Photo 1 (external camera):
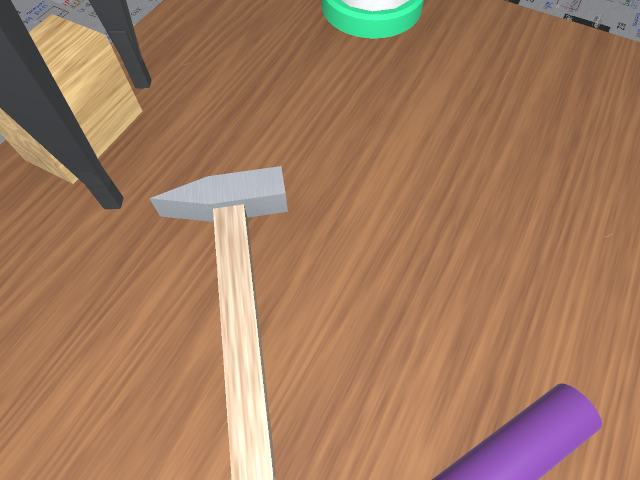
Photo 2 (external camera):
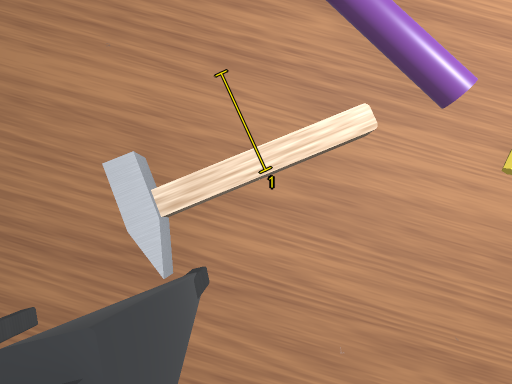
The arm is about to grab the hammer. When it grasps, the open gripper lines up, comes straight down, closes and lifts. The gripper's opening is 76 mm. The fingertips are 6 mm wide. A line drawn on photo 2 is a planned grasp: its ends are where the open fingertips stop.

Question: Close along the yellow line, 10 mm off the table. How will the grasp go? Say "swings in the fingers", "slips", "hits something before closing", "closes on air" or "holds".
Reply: hits something before closing
